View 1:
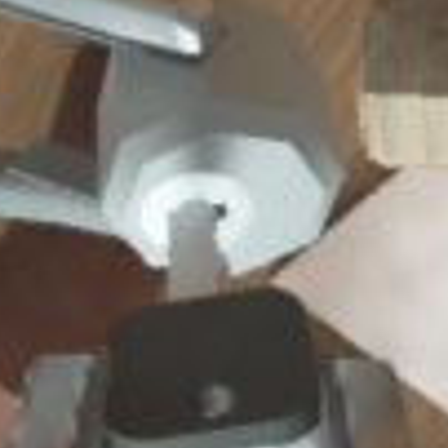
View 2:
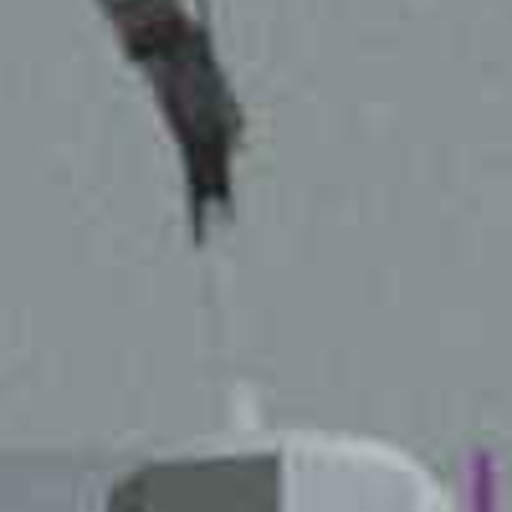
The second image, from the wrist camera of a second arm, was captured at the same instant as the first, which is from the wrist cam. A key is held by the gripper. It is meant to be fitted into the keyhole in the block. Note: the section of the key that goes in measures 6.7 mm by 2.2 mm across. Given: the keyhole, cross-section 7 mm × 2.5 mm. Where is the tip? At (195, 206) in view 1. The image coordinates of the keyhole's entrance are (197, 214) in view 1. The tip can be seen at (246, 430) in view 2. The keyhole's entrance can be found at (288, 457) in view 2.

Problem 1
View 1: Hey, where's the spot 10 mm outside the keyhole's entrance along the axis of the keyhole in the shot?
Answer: (204, 278)
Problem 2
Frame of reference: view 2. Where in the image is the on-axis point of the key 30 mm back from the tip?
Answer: (194, 94)
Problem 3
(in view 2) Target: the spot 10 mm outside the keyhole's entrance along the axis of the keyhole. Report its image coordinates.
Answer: (292, 339)
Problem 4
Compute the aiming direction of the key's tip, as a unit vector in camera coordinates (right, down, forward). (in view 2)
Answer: [0.16, 0.96, -0.23]
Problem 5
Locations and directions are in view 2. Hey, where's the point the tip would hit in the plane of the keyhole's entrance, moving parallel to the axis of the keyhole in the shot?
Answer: (246, 456)
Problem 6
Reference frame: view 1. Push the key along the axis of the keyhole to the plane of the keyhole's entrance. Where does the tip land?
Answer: (194, 193)
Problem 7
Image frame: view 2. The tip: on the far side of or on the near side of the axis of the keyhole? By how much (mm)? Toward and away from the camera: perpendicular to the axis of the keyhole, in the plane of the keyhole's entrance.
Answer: Far side, 0.2 mm
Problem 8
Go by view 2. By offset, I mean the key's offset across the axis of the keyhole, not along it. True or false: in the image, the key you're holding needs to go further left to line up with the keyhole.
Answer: False
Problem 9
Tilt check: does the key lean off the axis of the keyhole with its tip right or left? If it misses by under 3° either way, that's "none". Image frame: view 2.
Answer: Right
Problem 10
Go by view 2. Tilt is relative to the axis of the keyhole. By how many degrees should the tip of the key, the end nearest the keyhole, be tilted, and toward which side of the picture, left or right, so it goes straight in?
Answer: 11° to the left
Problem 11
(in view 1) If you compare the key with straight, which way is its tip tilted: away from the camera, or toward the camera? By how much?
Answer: Away from the camera, 11 degrees
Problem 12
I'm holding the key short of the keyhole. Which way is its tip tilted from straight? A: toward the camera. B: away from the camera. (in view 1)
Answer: B
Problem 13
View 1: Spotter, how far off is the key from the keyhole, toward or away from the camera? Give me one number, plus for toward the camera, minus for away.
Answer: +3.4 mm
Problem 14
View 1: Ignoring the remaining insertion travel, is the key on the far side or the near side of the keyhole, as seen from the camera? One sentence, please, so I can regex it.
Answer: It is on the near side.
